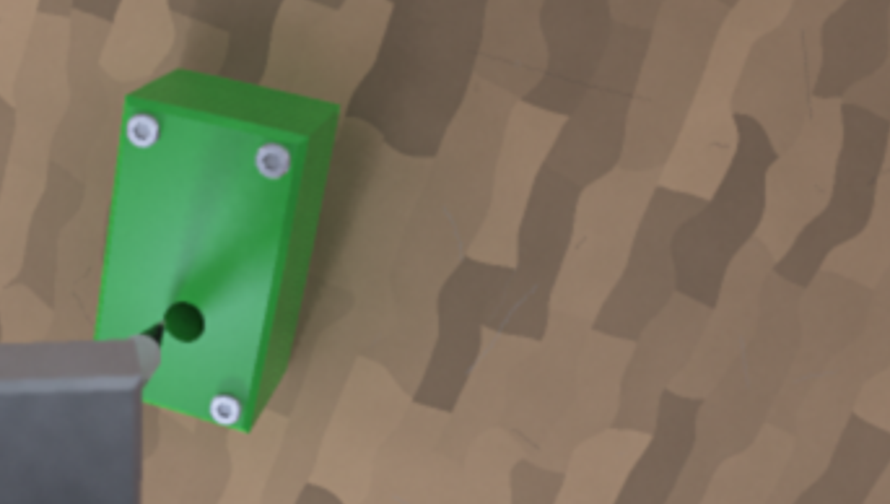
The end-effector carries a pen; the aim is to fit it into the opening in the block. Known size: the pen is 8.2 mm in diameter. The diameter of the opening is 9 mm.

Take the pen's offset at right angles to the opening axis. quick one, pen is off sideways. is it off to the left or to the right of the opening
to the left
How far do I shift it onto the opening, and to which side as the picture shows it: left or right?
4.2 mm to the right
